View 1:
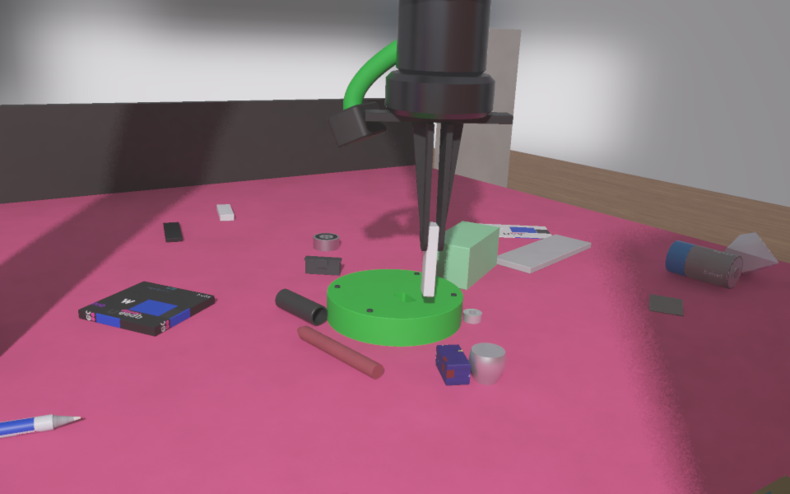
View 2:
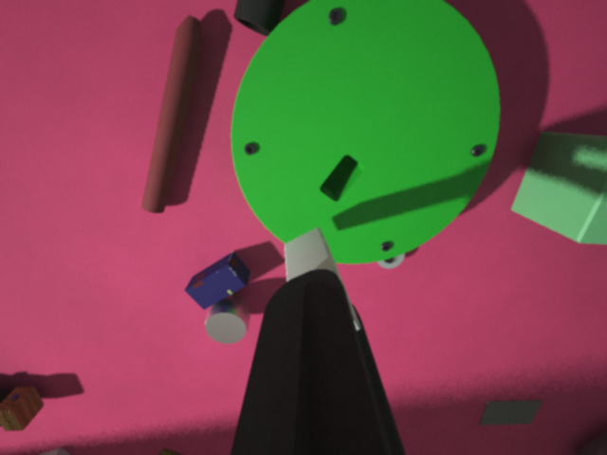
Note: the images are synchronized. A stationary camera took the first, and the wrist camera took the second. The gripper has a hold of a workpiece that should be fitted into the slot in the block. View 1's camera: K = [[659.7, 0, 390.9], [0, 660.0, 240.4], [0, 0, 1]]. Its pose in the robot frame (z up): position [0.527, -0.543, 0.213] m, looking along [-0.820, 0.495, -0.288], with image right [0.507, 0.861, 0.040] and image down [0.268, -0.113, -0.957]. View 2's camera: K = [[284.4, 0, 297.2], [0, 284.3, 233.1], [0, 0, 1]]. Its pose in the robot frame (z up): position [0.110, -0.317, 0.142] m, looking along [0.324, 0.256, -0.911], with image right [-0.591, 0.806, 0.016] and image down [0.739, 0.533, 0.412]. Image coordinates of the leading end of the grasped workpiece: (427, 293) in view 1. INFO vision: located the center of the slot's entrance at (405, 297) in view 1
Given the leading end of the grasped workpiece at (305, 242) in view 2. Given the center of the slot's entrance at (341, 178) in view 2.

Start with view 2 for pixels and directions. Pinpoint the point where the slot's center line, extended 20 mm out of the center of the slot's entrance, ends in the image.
(350, 191)
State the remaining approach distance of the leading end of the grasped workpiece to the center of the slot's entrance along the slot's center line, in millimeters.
13 mm
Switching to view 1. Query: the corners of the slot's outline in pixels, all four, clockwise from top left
(392, 294), (404, 292), (417, 300), (405, 302)
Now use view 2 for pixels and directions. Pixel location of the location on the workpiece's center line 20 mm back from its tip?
(311, 266)
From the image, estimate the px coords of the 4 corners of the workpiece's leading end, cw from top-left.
(285, 244), (317, 227), (324, 240), (293, 256)
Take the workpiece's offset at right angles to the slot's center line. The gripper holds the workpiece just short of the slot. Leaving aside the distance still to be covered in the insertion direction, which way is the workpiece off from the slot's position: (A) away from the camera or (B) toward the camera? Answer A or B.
A
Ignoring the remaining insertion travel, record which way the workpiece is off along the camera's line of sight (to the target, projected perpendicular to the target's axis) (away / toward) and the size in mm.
Away, 18 mm
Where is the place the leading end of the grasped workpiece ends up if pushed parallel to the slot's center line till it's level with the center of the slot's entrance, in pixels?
(304, 229)
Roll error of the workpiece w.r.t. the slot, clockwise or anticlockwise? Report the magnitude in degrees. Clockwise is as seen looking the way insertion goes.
clockwise, 25.9 deg
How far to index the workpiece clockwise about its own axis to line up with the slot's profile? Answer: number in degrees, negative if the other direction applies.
-25.9
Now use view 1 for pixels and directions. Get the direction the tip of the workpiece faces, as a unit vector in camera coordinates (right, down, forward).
[-0.06, 0.97, 0.23]
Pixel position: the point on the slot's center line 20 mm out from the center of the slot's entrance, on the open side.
(406, 273)
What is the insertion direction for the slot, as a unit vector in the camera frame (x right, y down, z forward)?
[-0.04, 0.96, 0.29]
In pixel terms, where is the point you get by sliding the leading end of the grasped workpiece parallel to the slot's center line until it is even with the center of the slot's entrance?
(426, 310)
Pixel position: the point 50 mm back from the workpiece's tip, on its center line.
(432, 227)
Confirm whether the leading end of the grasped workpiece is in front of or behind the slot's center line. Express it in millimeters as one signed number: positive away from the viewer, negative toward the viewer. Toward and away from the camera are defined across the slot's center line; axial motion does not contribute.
-23
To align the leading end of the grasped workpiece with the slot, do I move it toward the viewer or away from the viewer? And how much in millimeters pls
away, 23 mm
